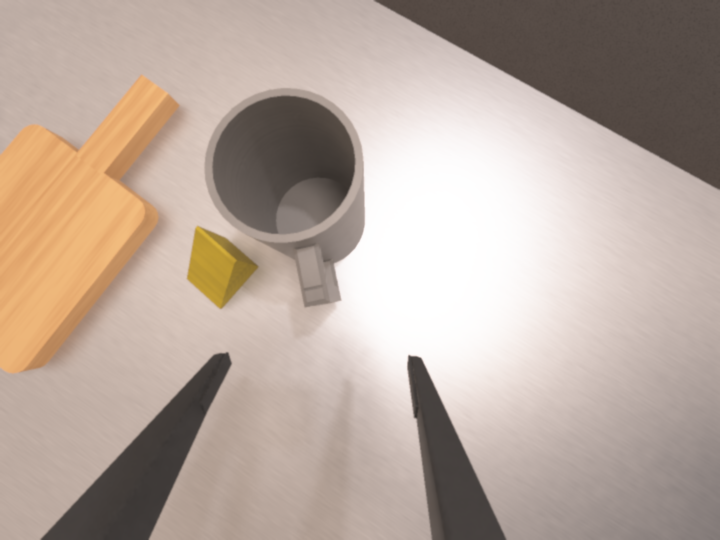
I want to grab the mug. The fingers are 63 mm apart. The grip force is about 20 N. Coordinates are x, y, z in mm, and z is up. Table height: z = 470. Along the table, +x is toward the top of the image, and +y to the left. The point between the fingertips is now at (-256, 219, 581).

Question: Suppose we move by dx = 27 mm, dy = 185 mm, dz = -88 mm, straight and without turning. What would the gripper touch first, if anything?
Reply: Nothing

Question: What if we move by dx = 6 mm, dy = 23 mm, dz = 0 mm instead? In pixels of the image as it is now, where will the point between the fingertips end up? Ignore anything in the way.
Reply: (253, 342)

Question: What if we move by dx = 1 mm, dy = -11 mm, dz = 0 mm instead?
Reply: (348, 357)

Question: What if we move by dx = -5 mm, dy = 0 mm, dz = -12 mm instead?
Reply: (322, 365)

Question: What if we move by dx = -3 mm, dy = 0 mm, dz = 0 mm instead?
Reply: (318, 366)

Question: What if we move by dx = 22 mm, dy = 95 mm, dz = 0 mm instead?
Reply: (63, 297)

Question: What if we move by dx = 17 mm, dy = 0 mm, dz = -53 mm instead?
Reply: (334, 306)

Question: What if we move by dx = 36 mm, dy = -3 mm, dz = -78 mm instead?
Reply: (344, 274)
